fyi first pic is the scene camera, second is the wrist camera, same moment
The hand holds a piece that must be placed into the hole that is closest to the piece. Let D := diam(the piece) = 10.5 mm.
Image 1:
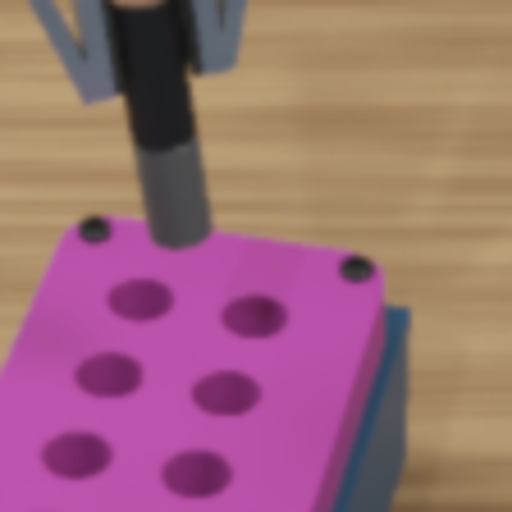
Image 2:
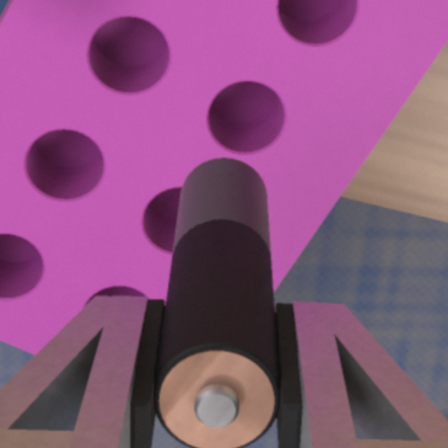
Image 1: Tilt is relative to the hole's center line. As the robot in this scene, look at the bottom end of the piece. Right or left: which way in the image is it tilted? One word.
right
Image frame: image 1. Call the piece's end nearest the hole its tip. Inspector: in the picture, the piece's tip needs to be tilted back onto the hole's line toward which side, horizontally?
Left
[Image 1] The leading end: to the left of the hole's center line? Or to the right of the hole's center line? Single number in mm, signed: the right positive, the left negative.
-6.5
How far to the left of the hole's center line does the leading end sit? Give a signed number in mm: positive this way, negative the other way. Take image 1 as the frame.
6.5
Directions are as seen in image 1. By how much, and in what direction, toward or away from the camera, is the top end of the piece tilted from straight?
3.1° away from the camera
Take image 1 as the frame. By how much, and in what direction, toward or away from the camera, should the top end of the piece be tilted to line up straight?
3.1° toward the camera
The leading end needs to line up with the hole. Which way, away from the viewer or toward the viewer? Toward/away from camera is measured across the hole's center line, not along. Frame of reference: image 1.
Toward
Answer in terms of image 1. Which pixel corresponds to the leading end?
(181, 232)
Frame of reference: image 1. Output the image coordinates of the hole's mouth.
(226, 392)
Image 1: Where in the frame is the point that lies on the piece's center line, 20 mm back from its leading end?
(162, 125)
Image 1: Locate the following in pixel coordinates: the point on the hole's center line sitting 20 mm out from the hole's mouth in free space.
(224, 298)
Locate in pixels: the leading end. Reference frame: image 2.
(224, 197)
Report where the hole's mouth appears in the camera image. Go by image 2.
(246, 118)
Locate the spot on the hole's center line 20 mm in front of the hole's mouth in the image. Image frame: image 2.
(260, 176)
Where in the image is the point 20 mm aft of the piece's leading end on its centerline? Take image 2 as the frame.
(221, 271)
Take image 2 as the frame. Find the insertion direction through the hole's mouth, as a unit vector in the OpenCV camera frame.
[-0.11, -0.42, 0.90]
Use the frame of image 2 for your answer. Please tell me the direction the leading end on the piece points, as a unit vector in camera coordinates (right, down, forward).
[-0.02, -0.34, 0.94]
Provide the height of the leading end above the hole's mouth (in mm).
32.2
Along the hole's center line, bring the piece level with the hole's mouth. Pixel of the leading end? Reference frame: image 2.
(207, 98)
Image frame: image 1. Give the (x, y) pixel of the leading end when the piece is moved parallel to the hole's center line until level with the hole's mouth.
(187, 386)
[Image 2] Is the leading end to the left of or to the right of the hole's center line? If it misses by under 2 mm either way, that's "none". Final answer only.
Left
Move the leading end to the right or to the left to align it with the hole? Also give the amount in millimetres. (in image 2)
5.1 mm right
